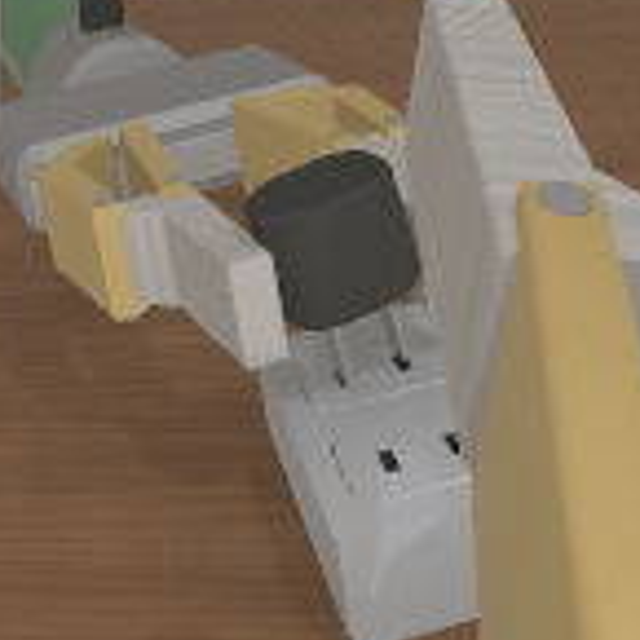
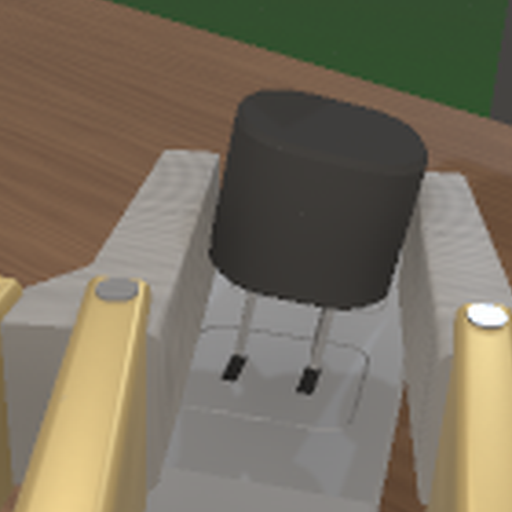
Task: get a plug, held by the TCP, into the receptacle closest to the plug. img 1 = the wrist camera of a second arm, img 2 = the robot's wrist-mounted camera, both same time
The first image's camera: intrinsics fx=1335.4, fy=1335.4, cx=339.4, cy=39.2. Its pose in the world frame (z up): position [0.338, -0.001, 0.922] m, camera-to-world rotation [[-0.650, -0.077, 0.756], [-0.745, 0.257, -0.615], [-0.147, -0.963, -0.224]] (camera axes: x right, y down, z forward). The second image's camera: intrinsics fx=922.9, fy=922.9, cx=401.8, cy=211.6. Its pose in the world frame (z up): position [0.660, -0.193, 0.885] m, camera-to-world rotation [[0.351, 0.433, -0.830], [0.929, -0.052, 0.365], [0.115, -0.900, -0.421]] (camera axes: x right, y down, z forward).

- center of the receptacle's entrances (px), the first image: (372, 369)
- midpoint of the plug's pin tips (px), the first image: (375, 367)
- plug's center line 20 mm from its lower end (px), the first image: (347, 281)
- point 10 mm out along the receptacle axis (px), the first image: (365, 325)
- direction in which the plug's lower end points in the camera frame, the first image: [0.28, 0.92, 0.26]
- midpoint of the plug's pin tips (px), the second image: (277, 353)
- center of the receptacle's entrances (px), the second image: (271, 373)
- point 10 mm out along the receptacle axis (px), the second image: (275, 323)
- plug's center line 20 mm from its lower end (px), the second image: (303, 252)
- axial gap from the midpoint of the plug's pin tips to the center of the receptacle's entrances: 2 mm
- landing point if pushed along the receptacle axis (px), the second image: (276, 363)
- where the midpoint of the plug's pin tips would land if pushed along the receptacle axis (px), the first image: (376, 376)
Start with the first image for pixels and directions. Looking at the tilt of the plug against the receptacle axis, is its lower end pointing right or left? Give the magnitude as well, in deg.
8° right
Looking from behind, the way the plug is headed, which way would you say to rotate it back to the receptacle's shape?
Clockwise.
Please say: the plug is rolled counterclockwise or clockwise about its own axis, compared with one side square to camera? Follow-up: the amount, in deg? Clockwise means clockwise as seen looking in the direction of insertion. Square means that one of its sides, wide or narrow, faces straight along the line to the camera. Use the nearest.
Hard to tell from this view: probably between 5° clockwise and 25° counterclockwise. I'd look again from closer, or from another side.
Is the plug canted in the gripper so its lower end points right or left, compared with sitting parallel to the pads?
right
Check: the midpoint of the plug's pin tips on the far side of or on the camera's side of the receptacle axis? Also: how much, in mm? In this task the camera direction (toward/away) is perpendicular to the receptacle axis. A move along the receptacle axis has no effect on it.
3 mm to the camera's side
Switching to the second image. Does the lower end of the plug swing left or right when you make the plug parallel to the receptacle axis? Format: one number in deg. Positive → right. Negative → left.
9
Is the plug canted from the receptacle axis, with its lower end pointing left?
yes
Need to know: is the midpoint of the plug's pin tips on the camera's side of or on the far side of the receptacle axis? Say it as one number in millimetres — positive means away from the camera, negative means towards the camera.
3
